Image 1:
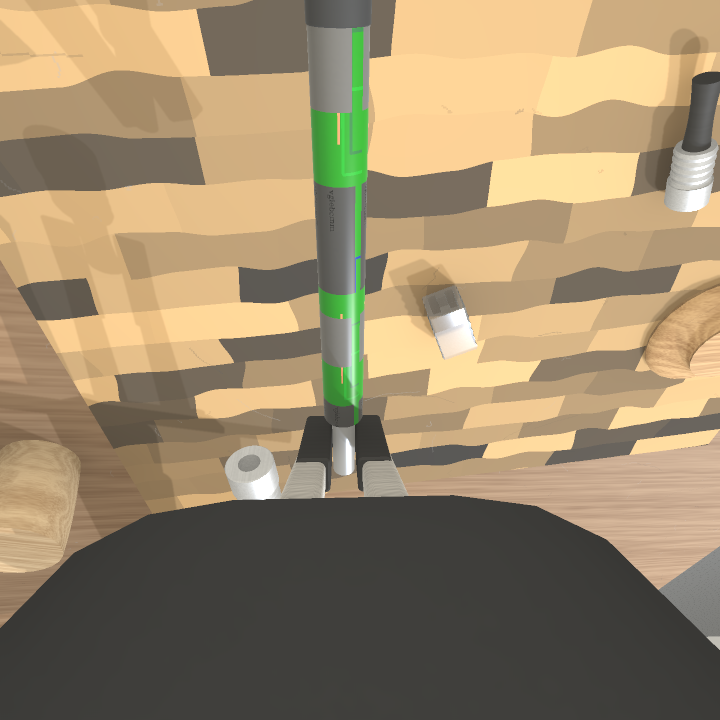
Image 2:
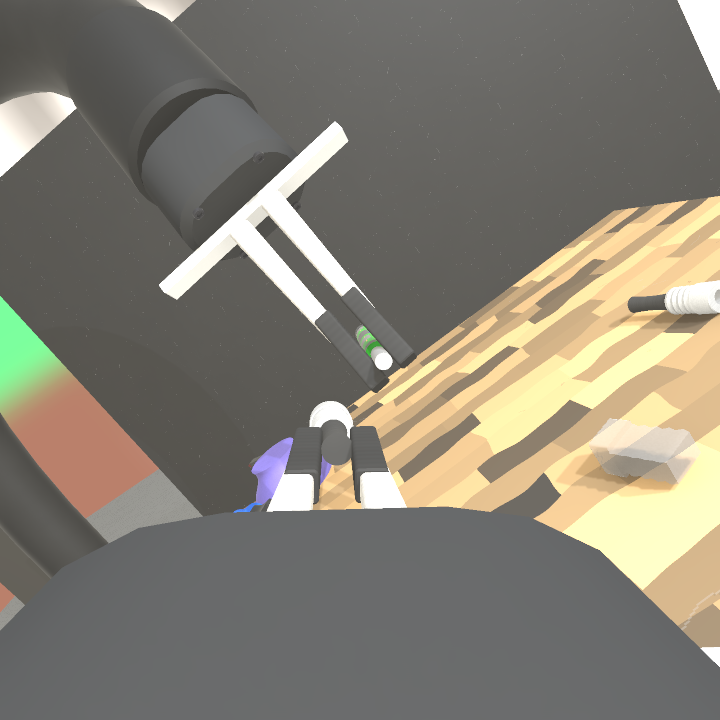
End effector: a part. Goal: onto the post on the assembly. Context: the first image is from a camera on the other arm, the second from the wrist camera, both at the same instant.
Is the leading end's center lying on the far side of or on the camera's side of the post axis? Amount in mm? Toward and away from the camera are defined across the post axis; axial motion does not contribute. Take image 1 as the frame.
7 mm to the far side
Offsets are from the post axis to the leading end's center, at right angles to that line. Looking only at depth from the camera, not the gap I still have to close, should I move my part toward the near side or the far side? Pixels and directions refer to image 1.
Toward the near side.
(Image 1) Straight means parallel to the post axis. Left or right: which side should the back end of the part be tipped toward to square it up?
Left
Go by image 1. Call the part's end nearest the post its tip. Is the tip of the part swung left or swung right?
It's swung left.
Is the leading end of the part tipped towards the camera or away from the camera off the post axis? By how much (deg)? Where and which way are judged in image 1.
2.4° away
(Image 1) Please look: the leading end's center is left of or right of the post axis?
left
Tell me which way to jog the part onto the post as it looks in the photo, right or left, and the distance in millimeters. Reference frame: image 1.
Right, 28 millimeters
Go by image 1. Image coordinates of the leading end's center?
(249, 463)
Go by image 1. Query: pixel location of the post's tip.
(344, 467)
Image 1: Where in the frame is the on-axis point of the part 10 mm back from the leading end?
(255, 484)
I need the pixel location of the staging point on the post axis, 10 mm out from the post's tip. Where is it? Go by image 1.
(344, 488)
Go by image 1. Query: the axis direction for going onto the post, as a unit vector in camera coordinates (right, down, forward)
[0.01, -0.78, -0.63]
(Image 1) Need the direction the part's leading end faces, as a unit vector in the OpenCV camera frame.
[-0.08, -0.79, -0.60]
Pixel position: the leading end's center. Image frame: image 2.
(330, 421)
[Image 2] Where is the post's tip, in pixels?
(383, 361)
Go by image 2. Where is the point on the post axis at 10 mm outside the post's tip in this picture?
(386, 365)
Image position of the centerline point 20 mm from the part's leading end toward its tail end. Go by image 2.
(332, 431)
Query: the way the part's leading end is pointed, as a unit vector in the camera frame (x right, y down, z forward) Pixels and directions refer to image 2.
[-0.10, -0.05, 0.99]
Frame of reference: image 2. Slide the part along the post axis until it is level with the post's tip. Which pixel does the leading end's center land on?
(330, 420)
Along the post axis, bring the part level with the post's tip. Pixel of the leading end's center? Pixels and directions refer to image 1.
(248, 460)
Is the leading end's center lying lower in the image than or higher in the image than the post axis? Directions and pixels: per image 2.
lower
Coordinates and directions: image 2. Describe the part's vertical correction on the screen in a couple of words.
Move it up
